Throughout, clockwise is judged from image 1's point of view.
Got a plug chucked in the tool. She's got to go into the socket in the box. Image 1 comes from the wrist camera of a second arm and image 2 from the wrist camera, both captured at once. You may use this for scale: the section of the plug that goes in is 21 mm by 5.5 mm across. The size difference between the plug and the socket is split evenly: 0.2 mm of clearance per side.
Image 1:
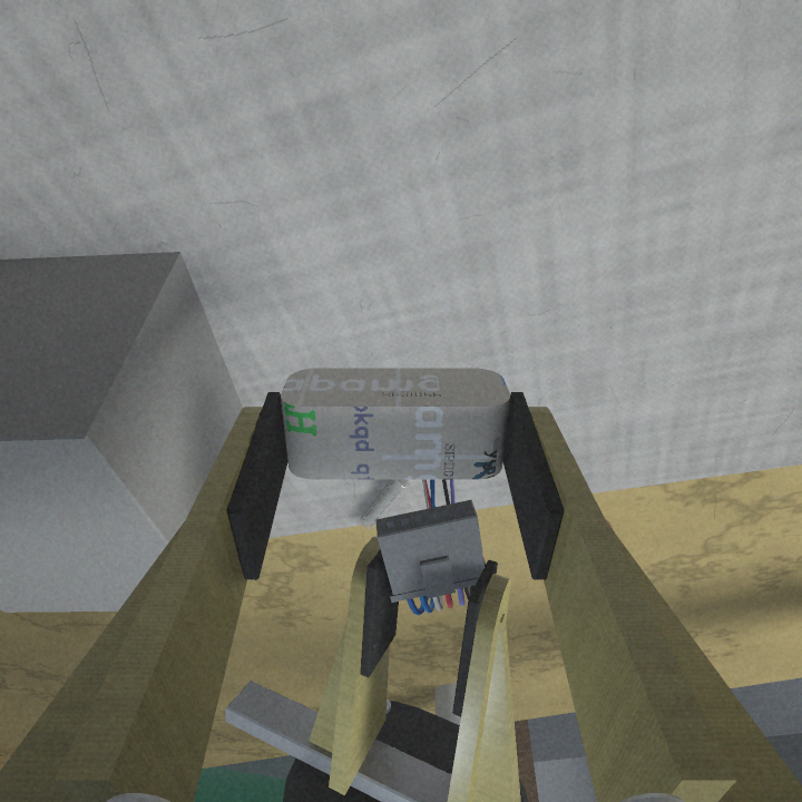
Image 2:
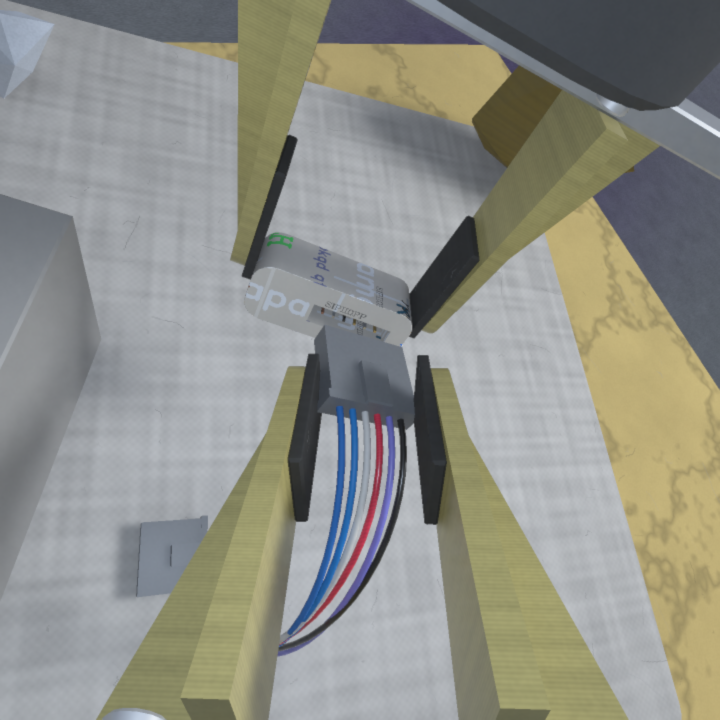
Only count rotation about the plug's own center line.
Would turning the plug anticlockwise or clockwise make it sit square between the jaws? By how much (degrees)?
clockwise, 30.3 degrees
